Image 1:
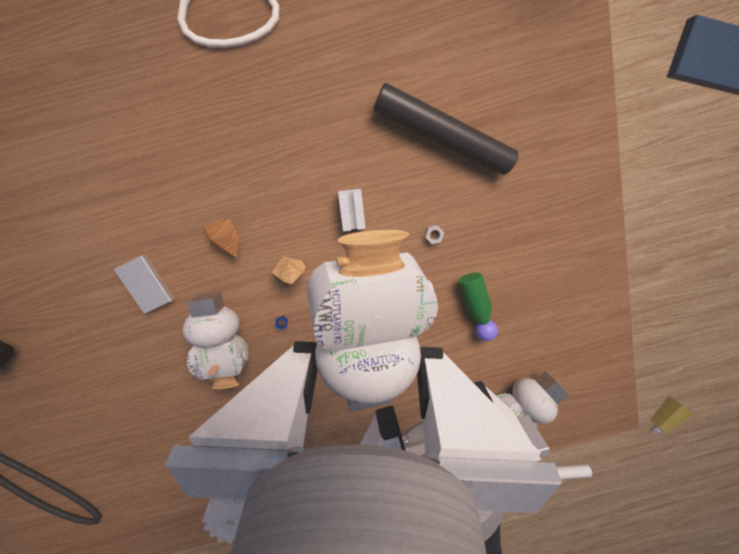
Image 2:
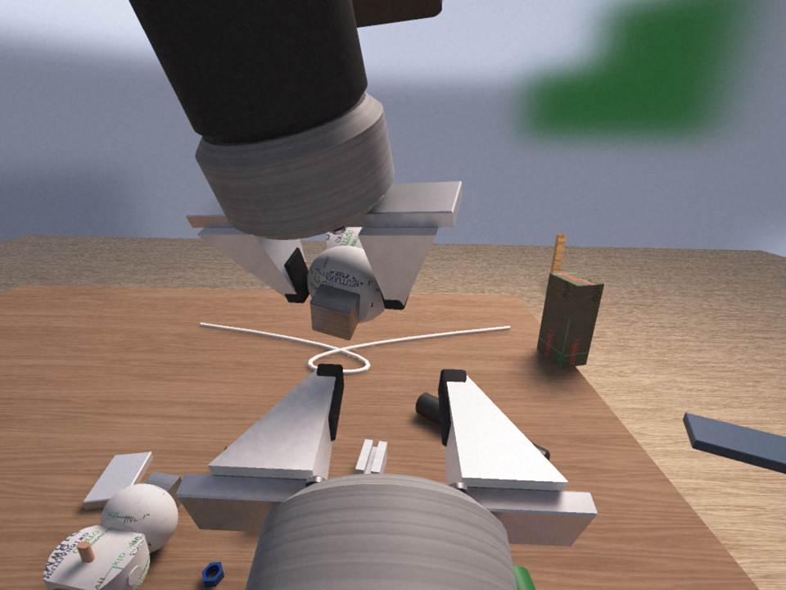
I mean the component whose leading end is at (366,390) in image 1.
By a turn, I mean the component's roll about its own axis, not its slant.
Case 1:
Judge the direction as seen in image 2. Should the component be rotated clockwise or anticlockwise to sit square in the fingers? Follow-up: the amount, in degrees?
16 degrees anticlockwise

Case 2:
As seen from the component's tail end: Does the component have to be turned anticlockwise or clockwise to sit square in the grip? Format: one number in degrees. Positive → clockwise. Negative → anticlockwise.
16

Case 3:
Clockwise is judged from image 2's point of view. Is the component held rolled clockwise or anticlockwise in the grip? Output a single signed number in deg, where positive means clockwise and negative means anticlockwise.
16
